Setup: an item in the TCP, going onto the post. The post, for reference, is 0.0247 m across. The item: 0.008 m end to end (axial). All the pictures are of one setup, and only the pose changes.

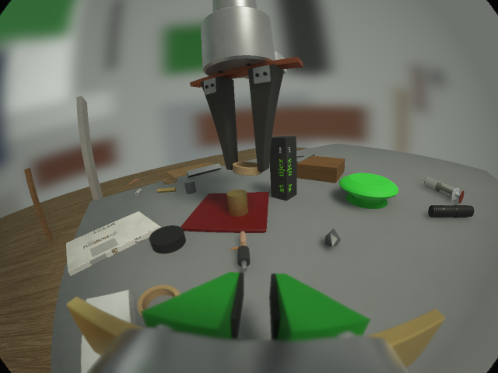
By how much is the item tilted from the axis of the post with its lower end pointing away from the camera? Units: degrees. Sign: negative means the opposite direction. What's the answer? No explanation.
1
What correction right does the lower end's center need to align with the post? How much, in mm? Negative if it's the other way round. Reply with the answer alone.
-15.0
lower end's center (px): (247, 171)
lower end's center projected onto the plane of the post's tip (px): (249, 194)
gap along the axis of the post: 28.2 mm

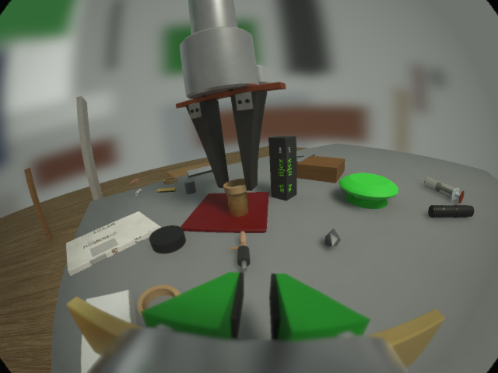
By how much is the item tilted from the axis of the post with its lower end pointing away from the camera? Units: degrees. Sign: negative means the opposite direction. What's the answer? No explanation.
1
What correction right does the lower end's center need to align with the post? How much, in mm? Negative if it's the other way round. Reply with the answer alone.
-2.3
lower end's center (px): (238, 189)
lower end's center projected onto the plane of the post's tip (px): (238, 192)
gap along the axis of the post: 4.6 mm

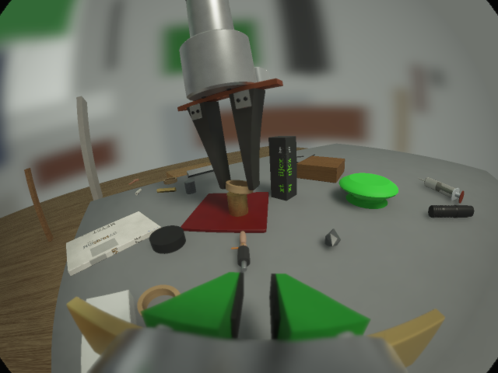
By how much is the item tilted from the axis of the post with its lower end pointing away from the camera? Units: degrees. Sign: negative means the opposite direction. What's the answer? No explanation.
-3
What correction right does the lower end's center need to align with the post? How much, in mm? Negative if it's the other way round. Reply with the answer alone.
-3.7
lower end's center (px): (239, 189)
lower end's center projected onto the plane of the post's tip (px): (239, 193)
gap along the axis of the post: 4.5 mm

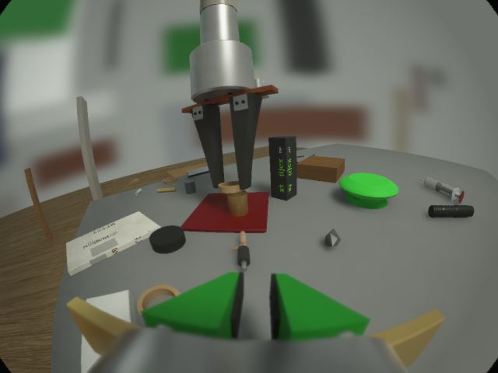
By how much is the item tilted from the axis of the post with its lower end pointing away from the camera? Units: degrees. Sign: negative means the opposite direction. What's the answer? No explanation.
-6
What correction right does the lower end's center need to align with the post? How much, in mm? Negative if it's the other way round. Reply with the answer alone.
5.1
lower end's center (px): (232, 189)
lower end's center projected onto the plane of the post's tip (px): (232, 191)
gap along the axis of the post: 2.5 mm

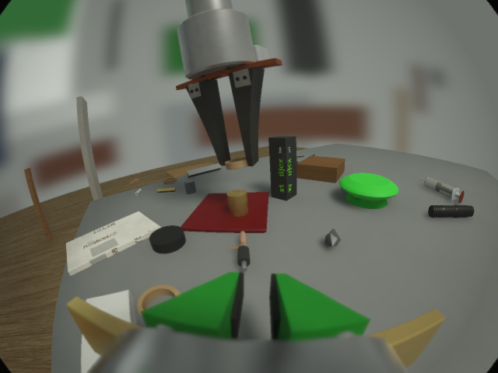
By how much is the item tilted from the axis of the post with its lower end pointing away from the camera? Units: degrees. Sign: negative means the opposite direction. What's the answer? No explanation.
-2
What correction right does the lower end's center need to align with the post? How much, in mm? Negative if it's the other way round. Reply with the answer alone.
-6.8
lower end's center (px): (239, 165)
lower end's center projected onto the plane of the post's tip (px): (241, 189)
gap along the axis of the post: 31.2 mm

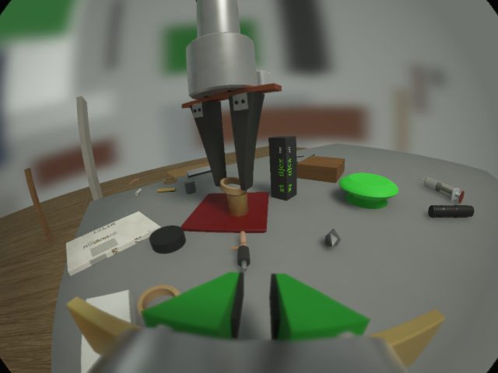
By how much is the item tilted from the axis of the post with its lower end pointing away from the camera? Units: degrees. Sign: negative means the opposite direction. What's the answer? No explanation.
9
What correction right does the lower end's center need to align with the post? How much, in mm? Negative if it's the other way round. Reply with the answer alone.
3.4
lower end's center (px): (233, 188)
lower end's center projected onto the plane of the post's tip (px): (233, 191)
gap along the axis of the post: 4.2 mm

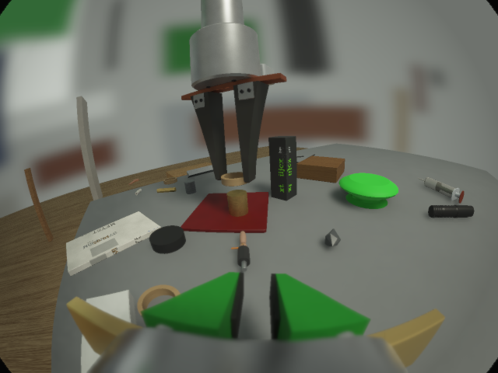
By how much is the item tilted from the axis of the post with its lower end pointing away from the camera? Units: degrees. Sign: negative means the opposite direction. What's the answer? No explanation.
0
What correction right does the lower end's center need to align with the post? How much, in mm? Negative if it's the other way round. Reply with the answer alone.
0.0
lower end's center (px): (235, 181)
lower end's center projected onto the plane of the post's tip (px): (236, 192)
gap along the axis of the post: 14.3 mm

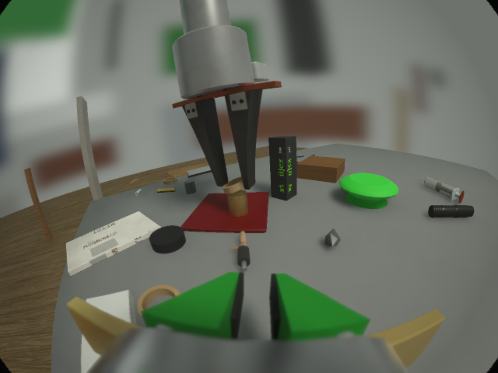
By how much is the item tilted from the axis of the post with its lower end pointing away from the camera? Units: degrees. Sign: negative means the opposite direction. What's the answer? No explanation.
-4
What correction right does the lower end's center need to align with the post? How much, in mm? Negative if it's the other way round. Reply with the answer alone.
-1.3
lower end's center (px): (237, 187)
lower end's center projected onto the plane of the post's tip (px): (237, 192)
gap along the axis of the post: 6.3 mm
